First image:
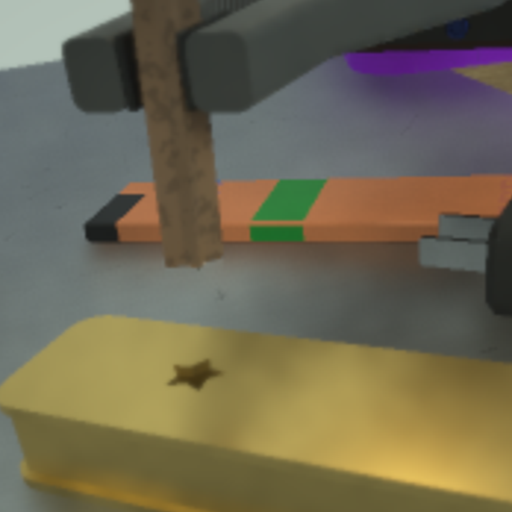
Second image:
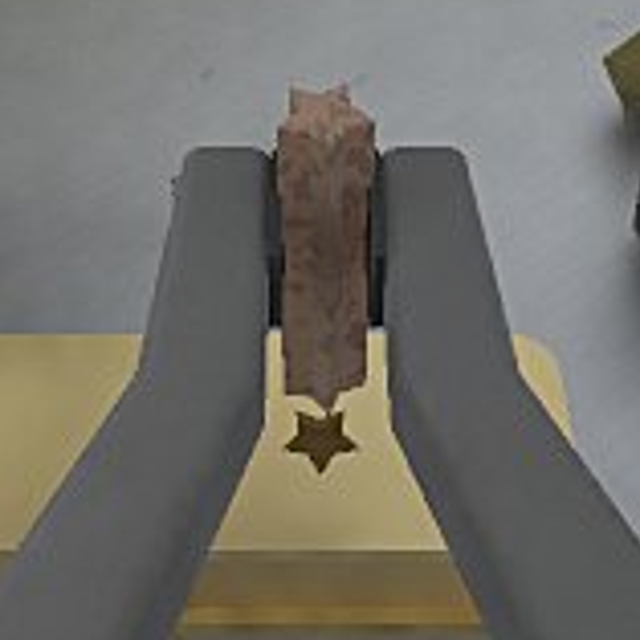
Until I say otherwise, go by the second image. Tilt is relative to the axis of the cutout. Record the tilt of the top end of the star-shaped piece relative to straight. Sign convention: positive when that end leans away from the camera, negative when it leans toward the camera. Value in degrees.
-5°

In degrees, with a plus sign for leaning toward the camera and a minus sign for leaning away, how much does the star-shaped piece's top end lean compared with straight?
+5°

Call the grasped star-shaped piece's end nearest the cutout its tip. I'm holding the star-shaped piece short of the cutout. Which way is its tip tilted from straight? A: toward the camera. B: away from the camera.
B

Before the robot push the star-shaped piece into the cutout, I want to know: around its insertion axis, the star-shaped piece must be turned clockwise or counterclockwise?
Clockwise

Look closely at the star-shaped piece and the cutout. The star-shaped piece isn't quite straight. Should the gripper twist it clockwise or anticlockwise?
clockwise

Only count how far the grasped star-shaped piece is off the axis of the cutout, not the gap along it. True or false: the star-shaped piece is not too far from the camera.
True

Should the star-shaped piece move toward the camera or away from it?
away
